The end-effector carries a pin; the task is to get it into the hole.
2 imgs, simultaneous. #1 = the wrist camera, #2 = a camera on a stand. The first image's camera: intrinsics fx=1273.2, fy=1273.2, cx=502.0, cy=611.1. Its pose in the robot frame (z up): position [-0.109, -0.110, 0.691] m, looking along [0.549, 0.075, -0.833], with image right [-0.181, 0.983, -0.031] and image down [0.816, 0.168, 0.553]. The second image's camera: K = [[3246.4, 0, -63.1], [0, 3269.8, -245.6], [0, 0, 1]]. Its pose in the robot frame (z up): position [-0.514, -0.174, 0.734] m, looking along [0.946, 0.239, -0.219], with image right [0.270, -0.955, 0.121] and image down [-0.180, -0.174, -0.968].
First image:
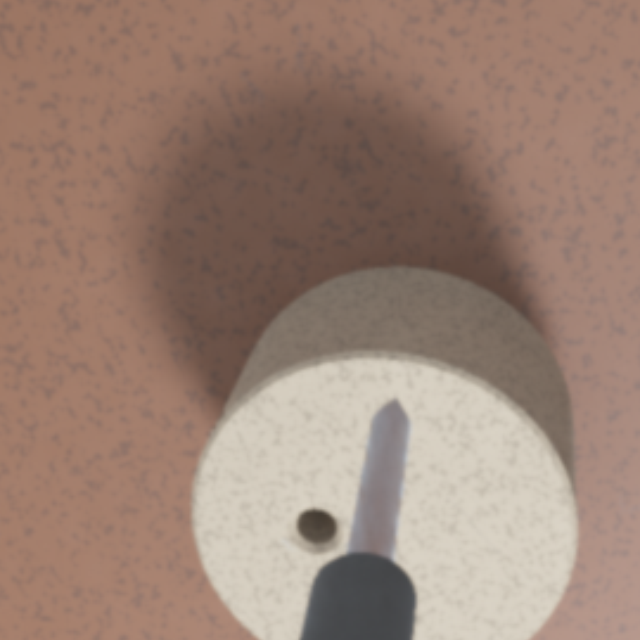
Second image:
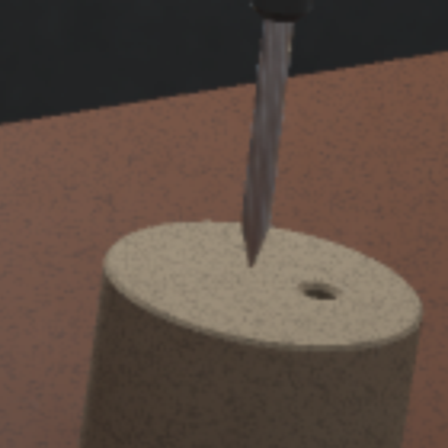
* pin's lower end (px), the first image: (395, 399)
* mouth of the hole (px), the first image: (315, 529)
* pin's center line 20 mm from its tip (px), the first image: (382, 481)
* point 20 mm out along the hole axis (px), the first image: (290, 613)
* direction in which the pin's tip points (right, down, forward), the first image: [0.00, -0.56, 0.83]
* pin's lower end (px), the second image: (250, 267)
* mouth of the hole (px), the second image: (320, 290)
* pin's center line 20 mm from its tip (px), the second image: (264, 142)
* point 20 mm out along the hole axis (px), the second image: (338, 172)
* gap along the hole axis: 11 mm
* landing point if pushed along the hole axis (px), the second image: (240, 336)
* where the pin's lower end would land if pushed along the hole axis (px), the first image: (404, 361)
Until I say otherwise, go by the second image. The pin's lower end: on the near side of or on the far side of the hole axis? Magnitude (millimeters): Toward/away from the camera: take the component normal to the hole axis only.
25 mm to the near side
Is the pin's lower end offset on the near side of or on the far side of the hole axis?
near side
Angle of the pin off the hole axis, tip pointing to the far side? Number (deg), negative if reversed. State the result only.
0
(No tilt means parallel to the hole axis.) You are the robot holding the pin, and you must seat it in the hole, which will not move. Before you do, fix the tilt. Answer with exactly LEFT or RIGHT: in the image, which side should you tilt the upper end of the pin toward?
RIGHT
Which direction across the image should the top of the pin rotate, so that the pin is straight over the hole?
Right
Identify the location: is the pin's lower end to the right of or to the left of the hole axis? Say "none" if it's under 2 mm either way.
left
